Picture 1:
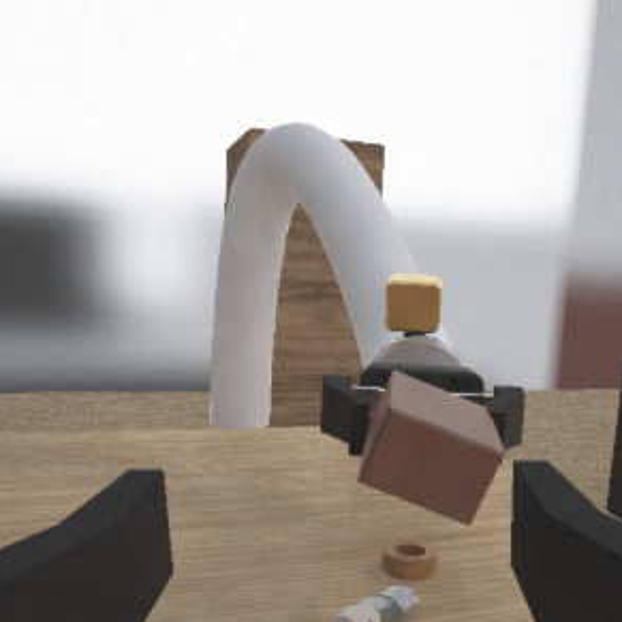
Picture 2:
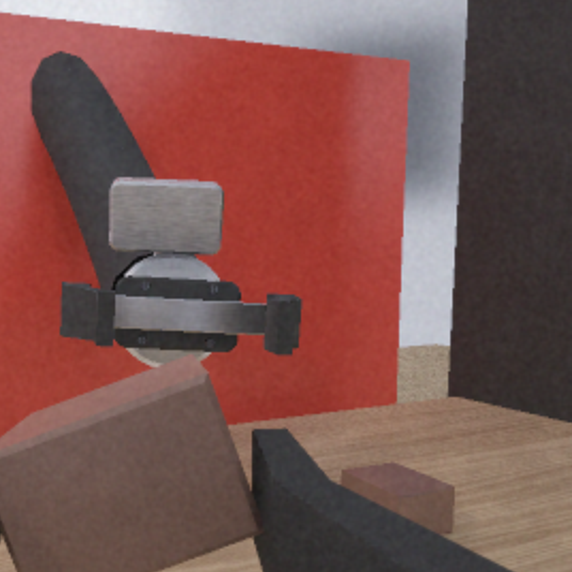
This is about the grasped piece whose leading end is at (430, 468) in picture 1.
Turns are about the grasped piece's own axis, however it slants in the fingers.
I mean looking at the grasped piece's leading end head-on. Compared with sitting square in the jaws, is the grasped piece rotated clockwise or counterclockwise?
clockwise
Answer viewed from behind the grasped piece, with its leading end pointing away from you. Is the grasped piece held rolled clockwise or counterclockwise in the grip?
counterclockwise
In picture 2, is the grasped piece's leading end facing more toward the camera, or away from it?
away
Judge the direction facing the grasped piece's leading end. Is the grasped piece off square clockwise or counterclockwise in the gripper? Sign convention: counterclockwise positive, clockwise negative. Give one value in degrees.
-19
